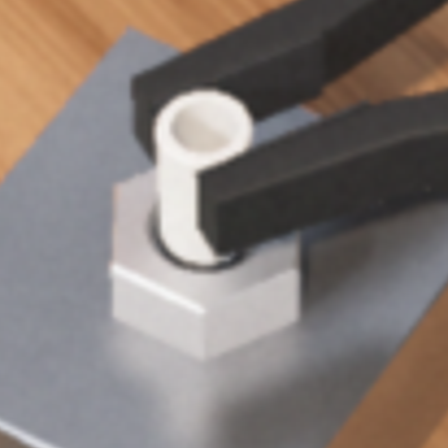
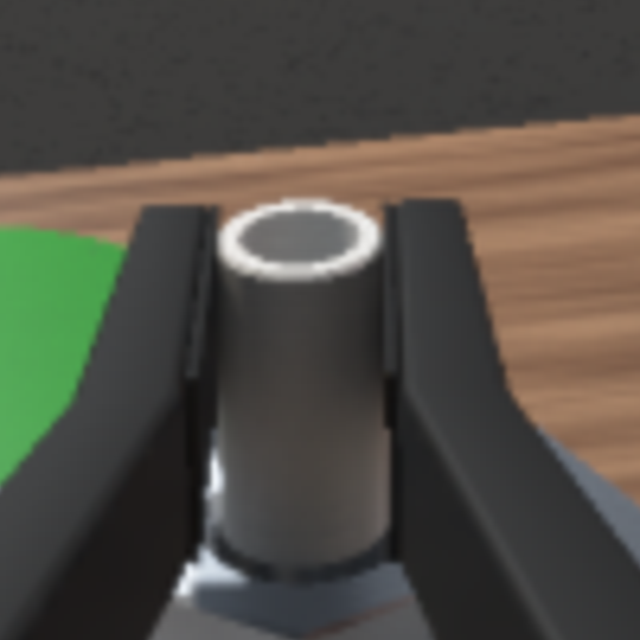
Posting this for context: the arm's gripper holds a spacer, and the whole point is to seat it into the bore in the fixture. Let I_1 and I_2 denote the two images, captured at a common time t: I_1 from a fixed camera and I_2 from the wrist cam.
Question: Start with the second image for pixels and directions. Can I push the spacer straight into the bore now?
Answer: Yes. It's lined up and straight, so push it straight in.
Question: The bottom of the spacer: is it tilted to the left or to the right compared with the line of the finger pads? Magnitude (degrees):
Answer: 0°
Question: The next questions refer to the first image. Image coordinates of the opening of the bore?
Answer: (206, 226)
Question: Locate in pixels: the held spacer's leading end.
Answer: (207, 226)
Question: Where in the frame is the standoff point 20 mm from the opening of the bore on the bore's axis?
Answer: (203, 122)
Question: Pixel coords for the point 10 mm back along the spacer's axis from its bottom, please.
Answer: (205, 175)
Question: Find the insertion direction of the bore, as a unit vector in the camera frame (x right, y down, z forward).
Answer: [0.02, 0.58, 0.81]
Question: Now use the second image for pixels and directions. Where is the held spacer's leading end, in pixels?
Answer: (304, 518)
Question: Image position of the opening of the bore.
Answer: (306, 519)
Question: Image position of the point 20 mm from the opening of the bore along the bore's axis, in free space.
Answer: (302, 225)
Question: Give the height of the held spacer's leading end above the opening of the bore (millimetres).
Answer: 0.1
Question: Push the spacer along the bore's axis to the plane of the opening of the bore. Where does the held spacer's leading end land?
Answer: (304, 520)
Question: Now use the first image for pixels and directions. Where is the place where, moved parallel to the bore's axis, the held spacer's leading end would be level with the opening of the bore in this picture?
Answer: (207, 227)
